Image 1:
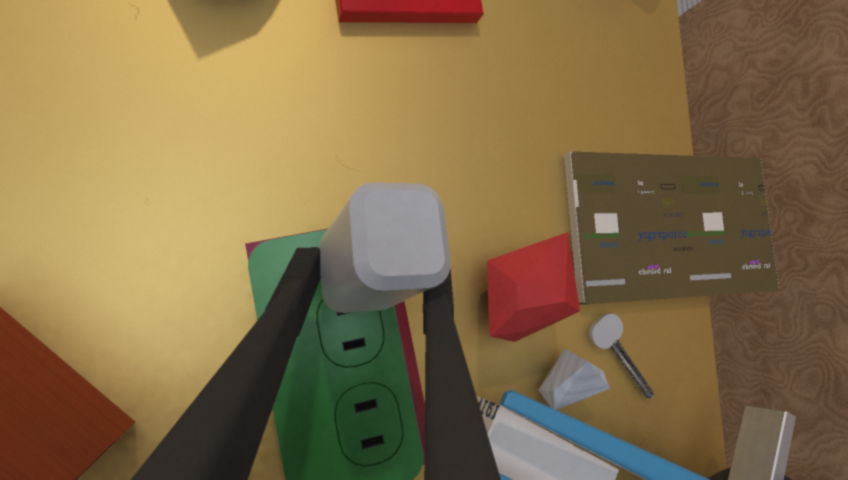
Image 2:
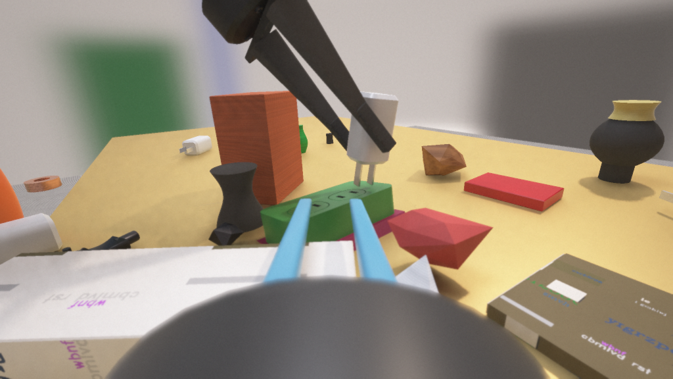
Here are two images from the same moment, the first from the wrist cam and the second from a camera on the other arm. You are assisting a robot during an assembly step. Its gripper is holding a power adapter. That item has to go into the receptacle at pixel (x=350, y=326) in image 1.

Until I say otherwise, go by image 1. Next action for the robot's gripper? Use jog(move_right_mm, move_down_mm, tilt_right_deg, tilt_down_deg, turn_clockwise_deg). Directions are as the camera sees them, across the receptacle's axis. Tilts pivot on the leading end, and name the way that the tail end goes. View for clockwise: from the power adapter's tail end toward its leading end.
jog(2.4, 16.1, -11, 9, -8)
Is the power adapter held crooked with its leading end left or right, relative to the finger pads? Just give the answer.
Left
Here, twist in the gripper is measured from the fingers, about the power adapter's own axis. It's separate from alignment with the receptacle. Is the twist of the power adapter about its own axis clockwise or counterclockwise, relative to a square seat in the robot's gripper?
Counterclockwise
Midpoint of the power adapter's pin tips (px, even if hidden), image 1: (344, 281)
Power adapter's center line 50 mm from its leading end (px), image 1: (385, 247)
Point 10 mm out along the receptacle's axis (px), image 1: (351, 328)
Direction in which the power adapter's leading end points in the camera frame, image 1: [-0.36, 0.27, 0.89]
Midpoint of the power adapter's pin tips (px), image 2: (363, 184)
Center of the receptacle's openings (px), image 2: (347, 194)
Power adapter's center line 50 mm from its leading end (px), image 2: (373, 117)
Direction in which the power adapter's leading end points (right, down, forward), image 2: [-0.11, 0.94, 0.33]
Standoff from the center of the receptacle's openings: 3.4 mm
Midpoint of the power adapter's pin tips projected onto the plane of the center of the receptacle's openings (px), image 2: (363, 189)
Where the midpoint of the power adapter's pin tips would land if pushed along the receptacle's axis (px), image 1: (344, 281)
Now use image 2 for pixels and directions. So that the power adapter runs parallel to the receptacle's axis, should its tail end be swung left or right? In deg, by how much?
Left, 14°
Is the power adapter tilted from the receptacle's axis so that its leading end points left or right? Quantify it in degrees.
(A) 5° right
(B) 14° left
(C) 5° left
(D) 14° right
B
